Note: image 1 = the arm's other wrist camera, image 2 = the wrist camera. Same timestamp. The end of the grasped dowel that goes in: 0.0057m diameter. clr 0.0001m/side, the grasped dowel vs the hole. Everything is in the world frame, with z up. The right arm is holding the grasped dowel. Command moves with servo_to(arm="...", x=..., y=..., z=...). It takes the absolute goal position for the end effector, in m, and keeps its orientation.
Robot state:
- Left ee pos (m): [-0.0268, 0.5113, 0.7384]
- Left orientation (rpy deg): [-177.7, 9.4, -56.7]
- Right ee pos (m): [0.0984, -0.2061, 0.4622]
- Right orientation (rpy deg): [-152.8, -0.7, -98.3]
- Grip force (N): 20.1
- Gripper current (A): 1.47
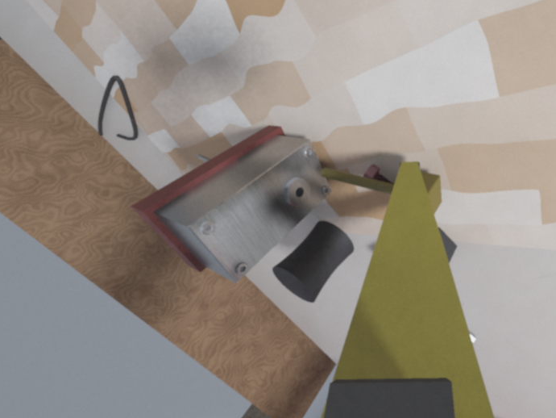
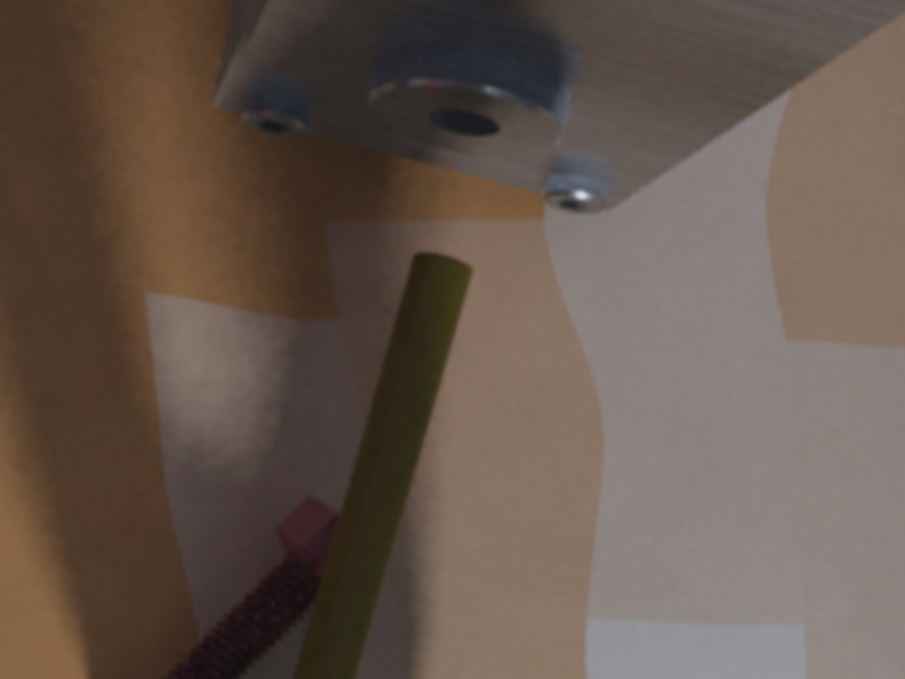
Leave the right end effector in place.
servo_to(arm="right", x=0.0984, y=-0.2061, z=0.4622)
